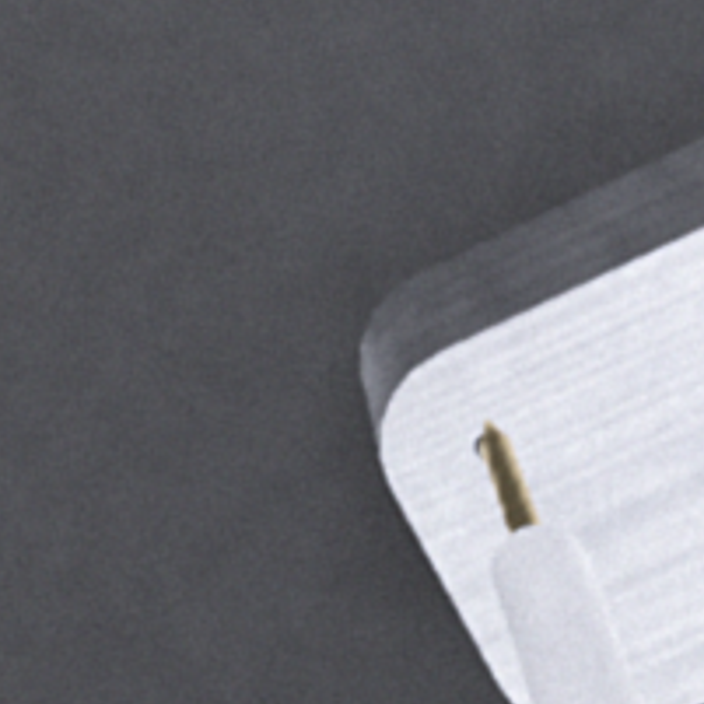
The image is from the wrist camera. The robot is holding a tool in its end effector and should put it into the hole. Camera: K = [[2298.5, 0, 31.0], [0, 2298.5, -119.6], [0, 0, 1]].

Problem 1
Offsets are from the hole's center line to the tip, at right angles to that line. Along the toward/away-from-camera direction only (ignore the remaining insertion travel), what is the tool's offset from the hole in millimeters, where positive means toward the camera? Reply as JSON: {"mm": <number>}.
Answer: {"mm": 6}
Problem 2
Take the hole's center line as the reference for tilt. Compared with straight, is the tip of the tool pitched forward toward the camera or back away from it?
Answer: The tip is pitched forward toward the camera.
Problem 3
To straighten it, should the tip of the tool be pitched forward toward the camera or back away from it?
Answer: The tip should be pitched back away from the camera.
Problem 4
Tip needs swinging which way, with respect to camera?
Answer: Away from the camera.
